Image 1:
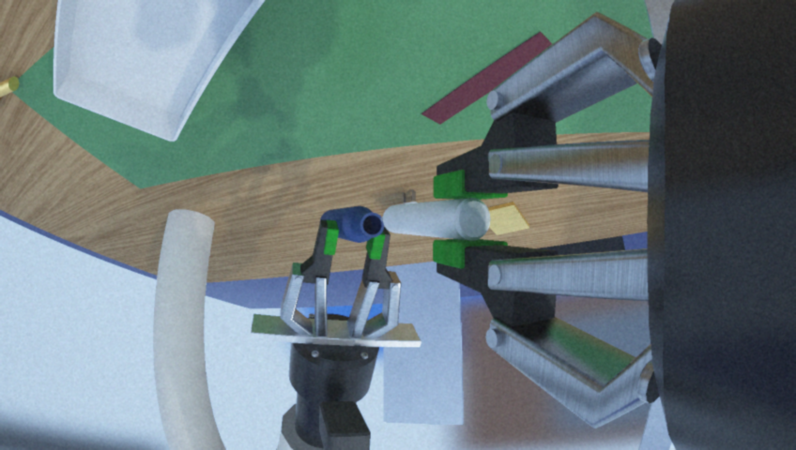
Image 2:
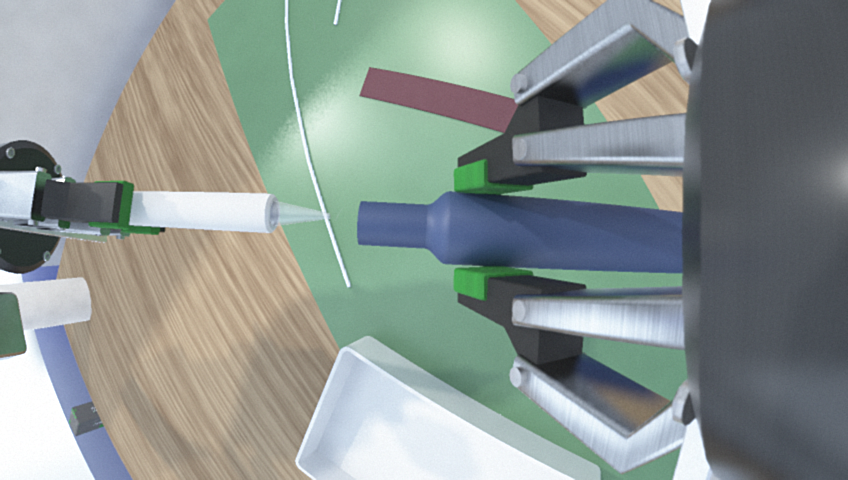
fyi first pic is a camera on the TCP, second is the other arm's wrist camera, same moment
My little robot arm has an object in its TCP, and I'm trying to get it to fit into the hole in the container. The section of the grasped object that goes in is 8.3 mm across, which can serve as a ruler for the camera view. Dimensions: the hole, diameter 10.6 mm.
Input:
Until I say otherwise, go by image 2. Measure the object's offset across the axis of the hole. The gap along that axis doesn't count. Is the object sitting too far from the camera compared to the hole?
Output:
Yes
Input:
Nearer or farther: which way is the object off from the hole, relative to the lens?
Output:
Farther
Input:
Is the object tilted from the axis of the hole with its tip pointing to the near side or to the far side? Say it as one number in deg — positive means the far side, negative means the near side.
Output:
0.0
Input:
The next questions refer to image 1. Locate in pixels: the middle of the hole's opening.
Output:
[372, 225]
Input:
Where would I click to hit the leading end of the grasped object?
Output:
[382, 218]
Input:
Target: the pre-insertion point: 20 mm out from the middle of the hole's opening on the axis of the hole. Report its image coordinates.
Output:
[384, 225]
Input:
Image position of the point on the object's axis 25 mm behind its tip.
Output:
[400, 219]
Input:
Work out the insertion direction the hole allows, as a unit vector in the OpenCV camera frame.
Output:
[-0.36, -0.02, 0.93]
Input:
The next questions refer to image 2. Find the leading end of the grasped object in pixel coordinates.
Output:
[330, 216]
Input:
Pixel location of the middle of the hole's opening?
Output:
[360, 223]
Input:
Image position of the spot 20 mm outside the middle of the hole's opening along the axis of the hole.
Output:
[297, 219]
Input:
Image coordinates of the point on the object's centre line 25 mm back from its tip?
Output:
[257, 212]
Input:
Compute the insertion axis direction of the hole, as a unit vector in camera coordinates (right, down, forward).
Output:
[1.00, 0.06, 0.02]
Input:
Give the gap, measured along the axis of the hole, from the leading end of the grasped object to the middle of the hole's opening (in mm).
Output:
10.4 mm
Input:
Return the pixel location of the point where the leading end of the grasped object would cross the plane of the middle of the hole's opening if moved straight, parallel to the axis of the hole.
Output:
[362, 217]
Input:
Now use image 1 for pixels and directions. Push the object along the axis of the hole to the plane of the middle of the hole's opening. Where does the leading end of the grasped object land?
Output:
[376, 218]
